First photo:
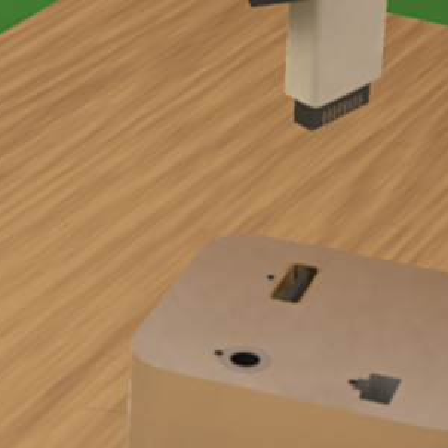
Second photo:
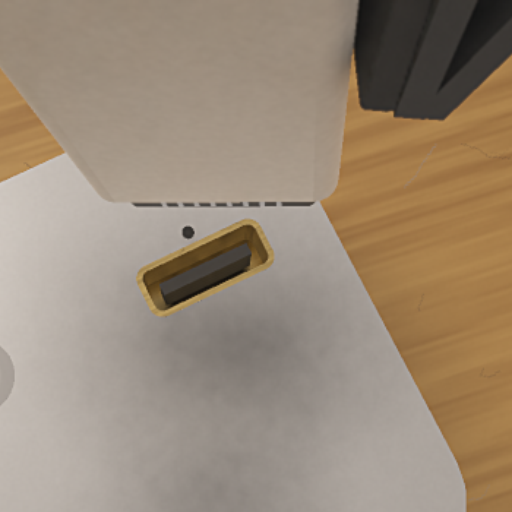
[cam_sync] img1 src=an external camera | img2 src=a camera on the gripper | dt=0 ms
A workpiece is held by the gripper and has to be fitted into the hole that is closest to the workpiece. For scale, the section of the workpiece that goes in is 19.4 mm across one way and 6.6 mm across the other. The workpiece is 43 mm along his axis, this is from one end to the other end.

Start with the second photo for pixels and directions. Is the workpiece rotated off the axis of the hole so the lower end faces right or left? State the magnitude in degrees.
Right, 7°

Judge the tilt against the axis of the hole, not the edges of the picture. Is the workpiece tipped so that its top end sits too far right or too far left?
left

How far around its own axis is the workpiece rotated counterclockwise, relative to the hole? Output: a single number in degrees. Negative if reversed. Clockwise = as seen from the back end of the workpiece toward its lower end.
-28

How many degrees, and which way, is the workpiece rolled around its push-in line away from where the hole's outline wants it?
28° clockwise.

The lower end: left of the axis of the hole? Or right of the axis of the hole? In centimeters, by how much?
Right, 0.21 cm

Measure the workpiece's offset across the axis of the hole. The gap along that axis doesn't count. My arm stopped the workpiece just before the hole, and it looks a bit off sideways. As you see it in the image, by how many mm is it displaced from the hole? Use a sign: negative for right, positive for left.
-2.1 mm

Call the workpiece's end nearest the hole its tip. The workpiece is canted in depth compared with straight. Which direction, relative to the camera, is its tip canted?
Away from the camera

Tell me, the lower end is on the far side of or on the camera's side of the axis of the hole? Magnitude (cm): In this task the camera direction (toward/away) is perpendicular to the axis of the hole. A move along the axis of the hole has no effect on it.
Camera's side, 0.46 cm

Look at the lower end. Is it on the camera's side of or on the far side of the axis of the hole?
Camera's side

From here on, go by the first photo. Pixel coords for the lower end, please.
(331, 112)

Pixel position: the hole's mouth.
(295, 283)

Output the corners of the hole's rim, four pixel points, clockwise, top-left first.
(293, 262), (320, 268), (297, 304), (269, 298)

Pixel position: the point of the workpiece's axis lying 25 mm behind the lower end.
(337, 14)

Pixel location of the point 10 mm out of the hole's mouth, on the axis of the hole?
(298, 246)

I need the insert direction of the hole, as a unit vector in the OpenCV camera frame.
[-0.04, 0.85, 0.53]

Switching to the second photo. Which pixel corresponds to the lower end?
(223, 176)

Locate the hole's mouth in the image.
(205, 267)

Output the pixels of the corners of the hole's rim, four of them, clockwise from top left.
(139, 274), (251, 221), (271, 260), (158, 313)

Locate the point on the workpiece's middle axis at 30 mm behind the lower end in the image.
(177, 19)

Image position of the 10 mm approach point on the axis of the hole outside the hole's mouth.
(205, 246)

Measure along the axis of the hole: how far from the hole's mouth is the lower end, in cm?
4.59 cm

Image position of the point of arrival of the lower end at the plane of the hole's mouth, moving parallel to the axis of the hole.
(218, 295)

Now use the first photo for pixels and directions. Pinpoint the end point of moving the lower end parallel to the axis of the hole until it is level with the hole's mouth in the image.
(315, 287)

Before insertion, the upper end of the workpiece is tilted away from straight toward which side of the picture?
Left

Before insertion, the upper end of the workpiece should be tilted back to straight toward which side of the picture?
Right
